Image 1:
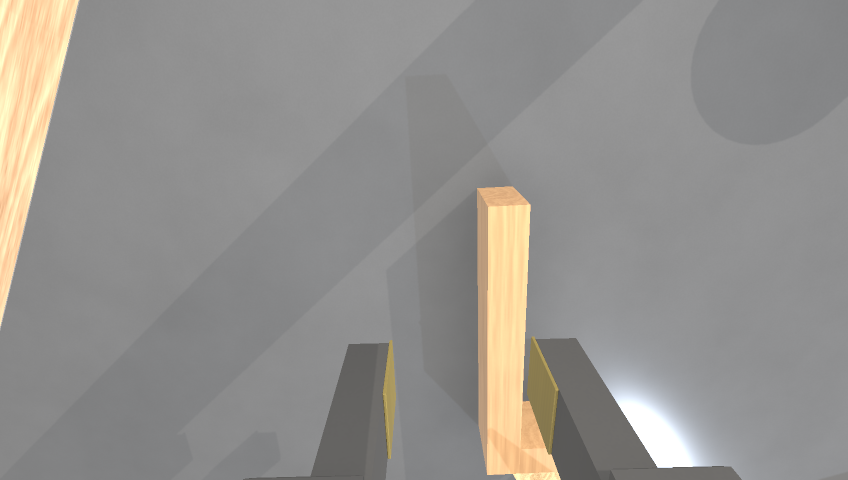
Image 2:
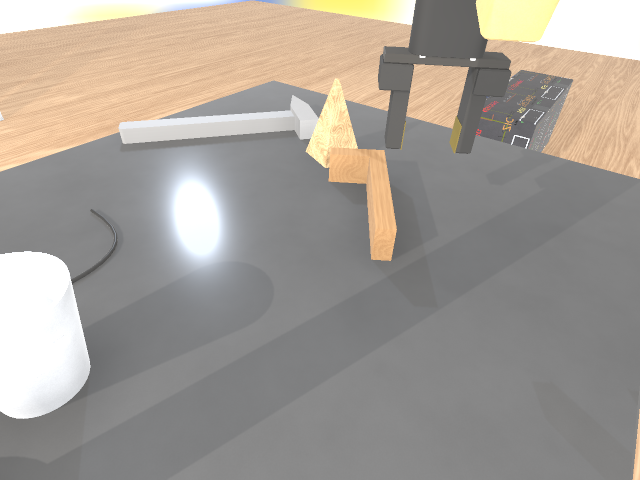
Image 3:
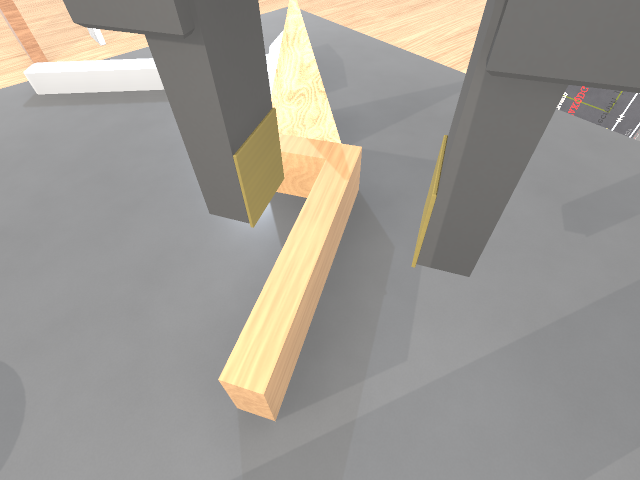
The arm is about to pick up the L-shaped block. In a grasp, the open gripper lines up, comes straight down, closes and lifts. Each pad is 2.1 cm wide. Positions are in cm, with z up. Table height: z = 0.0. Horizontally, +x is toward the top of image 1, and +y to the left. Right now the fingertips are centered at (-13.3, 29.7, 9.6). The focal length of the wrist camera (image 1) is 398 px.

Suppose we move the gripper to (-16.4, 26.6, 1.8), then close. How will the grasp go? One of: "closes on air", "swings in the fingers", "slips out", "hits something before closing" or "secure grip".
secure grip

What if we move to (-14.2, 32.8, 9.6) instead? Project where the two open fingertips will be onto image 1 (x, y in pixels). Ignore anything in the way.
(292, 394) and (423, 390)

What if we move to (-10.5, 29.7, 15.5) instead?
(362, 479) and (653, 472)

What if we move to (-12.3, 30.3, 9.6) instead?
(371, 342) and (510, 338)
